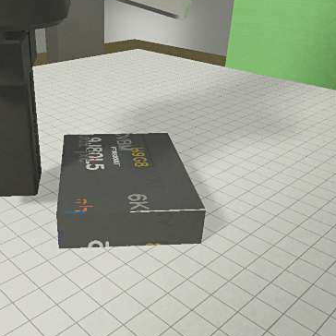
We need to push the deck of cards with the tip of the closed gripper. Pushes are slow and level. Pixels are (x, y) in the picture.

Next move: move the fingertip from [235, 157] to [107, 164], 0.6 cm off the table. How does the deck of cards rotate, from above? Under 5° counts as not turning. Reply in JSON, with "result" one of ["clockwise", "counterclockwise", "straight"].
{"result": "counterclockwise"}

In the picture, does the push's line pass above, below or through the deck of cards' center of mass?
Above it
